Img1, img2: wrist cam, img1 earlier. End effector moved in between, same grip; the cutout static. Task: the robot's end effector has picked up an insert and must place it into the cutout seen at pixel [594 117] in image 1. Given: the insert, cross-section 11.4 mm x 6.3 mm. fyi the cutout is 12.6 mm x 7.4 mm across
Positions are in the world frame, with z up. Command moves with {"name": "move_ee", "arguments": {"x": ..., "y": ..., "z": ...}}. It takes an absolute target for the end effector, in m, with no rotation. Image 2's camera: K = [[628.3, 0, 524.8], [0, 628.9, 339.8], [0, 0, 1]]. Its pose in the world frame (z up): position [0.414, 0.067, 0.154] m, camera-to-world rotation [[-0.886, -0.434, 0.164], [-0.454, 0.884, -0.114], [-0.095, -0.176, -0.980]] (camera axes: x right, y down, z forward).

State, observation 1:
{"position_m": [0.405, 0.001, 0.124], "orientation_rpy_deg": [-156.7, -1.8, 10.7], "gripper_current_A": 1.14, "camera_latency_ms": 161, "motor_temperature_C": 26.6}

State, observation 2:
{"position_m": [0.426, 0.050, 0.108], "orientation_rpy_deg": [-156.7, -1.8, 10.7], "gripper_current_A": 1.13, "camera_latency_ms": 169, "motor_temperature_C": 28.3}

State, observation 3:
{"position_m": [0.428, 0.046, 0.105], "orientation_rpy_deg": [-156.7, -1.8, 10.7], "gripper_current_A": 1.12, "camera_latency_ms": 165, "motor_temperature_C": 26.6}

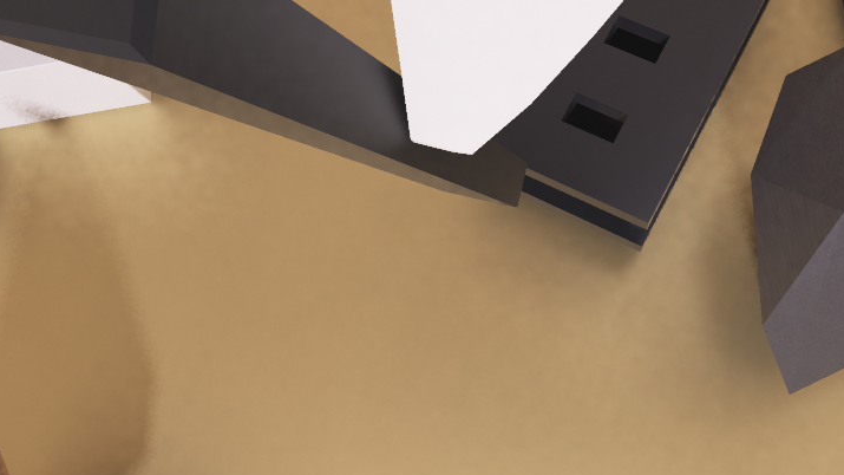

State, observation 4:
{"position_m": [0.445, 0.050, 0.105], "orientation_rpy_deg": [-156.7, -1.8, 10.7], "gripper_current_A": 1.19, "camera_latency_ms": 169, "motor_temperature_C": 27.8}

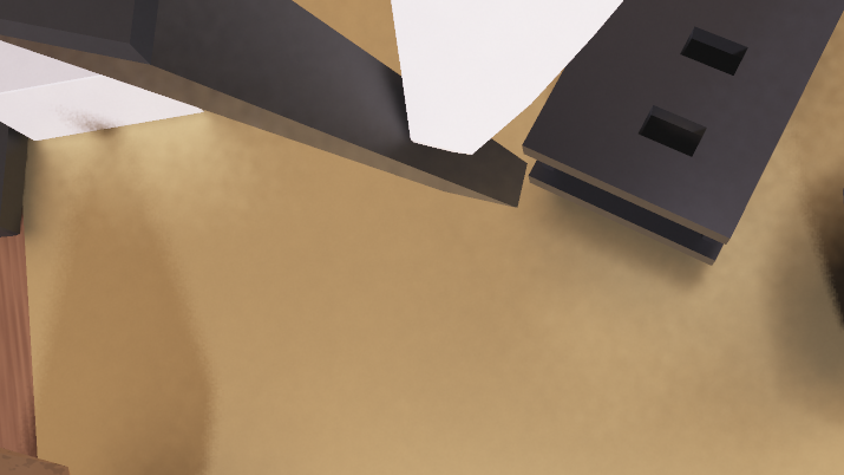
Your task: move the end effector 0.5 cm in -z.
{"name": "move_ee", "arguments": {"x": 0.445, "y": 0.050, "z": 0.100}}
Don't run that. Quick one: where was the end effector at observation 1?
[0.405, 0.001, 0.124]
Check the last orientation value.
[-156.7, -1.8, 10.7]
